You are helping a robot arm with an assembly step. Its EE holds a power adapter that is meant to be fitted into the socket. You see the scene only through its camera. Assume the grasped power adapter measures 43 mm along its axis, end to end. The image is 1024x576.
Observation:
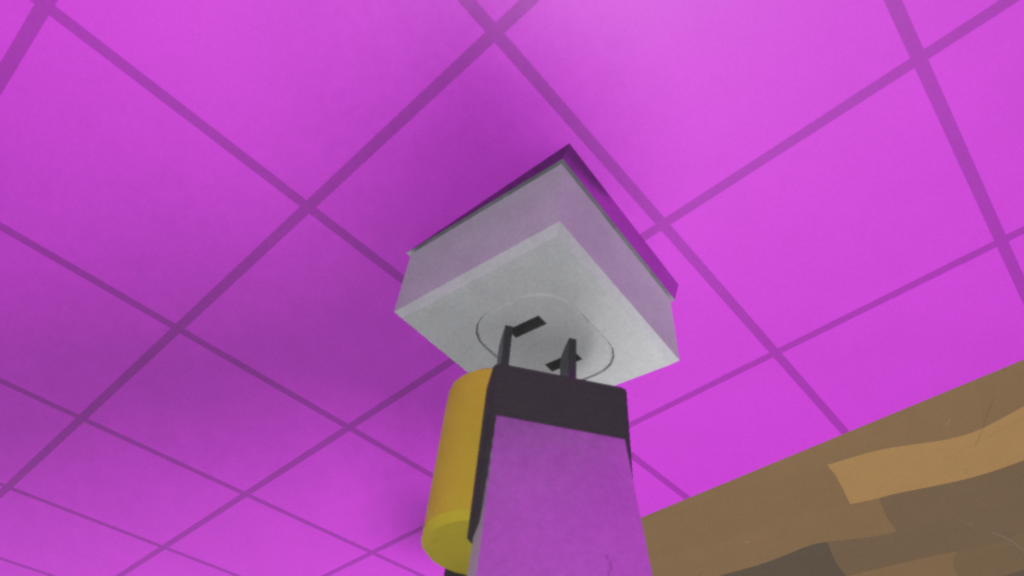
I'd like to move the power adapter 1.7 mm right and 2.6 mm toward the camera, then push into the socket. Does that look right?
Not yet. That move goes the wrong way. Twist the power adapter 40° clockwise, as seen from its rear end. Shift the power adapter 1.7 mm right and 2.6 mm away from the camera. Then slide it straight in.
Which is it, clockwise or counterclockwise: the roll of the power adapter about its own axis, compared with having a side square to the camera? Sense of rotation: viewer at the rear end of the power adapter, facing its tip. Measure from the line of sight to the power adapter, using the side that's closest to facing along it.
clockwise
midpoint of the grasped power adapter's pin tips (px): (537, 341)
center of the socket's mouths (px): (545, 344)
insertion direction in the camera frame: [0.07, -0.69, 0.72]
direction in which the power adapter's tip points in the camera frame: [0.07, -0.69, 0.72]
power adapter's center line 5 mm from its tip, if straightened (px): (536, 360)
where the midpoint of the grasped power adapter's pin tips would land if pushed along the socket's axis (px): (537, 335)
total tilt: 0°
